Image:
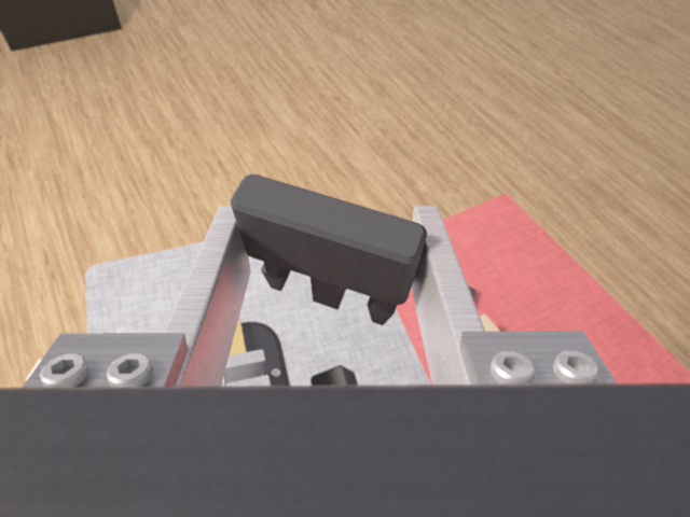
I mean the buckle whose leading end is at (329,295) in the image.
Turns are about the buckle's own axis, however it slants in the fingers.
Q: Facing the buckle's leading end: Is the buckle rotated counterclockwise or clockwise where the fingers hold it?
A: Counterclockwise
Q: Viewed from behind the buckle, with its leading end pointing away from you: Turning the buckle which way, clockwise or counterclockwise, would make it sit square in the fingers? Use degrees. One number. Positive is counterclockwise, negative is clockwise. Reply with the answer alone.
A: 20
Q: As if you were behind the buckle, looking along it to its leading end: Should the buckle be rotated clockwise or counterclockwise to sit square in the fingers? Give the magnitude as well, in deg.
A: 20 deg counterclockwise
